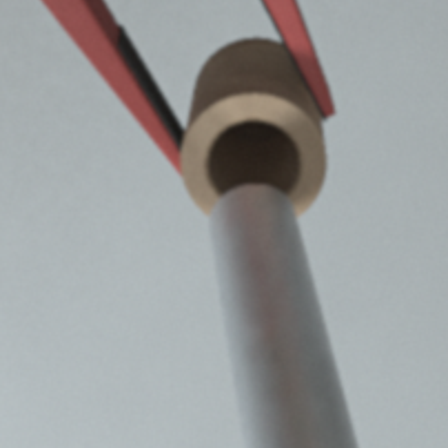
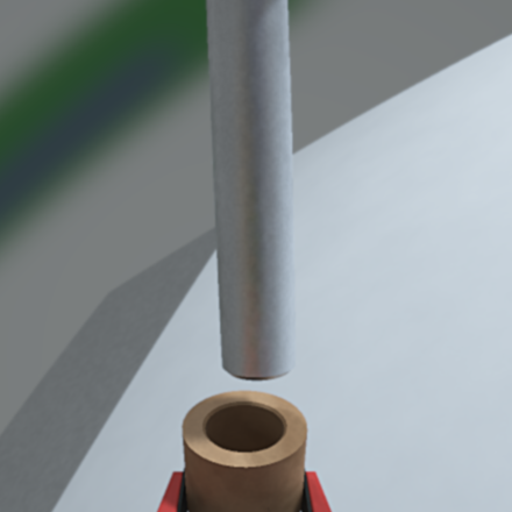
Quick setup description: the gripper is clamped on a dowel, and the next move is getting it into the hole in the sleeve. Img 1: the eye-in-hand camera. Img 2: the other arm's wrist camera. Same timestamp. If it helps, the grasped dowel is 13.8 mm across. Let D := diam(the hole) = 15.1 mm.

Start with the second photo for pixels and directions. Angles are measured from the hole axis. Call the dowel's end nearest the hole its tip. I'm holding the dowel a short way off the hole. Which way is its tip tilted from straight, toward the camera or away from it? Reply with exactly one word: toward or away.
toward
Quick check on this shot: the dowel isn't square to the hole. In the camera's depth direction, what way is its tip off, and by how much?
Toward the camera, 12.0°
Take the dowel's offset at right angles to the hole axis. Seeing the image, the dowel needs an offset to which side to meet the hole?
The left
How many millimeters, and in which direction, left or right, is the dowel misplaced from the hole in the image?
2.5 mm, right
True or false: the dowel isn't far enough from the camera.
False
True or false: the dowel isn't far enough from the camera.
False
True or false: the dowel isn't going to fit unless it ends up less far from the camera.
True
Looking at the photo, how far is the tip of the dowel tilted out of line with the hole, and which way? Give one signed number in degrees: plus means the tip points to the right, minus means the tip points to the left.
2.4°
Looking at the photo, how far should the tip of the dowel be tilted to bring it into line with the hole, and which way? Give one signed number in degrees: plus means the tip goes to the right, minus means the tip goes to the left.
-2.4°
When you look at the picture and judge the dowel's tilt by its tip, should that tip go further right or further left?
The tip should go further left.
